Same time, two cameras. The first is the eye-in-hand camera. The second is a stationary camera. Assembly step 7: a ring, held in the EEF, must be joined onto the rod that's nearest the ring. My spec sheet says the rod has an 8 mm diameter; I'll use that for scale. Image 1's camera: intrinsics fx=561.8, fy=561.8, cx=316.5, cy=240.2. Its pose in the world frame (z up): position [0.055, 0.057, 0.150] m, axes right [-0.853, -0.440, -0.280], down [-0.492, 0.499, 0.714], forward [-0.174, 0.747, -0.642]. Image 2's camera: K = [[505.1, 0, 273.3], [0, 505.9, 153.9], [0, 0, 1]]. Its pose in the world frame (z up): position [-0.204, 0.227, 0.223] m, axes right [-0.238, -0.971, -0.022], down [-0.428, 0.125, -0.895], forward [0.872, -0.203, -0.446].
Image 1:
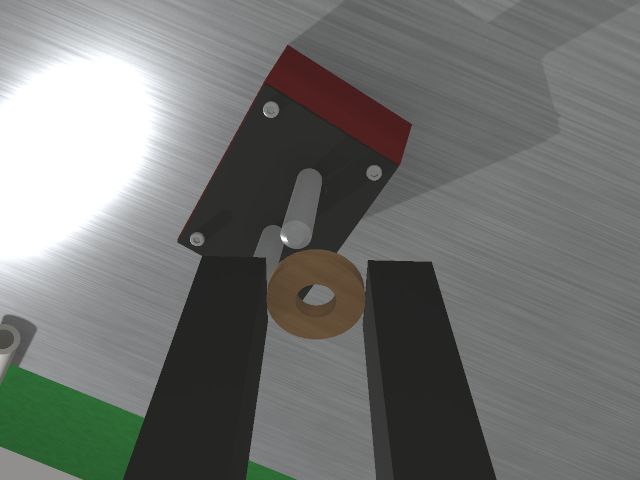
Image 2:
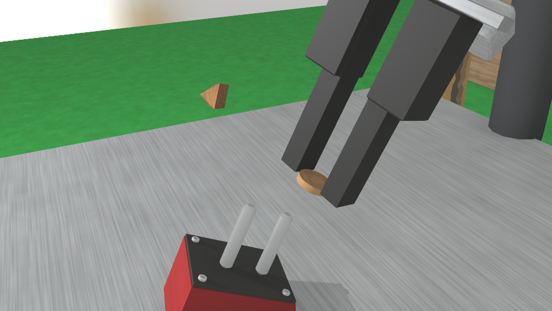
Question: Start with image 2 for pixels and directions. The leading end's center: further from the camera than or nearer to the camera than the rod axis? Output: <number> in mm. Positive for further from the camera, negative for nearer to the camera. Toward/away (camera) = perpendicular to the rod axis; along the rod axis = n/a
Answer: -4
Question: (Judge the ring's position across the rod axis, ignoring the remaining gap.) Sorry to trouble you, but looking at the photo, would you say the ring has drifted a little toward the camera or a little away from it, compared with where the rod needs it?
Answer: toward
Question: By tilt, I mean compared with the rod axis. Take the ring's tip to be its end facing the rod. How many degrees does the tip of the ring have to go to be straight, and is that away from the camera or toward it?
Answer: 5.3°, toward the camera
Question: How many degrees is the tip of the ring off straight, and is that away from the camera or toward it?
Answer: 5.3°, away from the camera
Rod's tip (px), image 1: (295, 238)
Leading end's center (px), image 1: (316, 289)
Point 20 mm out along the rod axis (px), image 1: (285, 278)
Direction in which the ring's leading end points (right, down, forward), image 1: [0.01, -0.51, 0.86]
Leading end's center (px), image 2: (313, 185)
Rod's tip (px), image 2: (287, 214)
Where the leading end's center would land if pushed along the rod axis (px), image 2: (296, 221)
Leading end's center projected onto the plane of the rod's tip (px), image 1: (323, 238)
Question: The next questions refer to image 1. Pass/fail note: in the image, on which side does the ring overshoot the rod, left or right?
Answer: Right
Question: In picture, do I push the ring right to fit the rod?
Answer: No
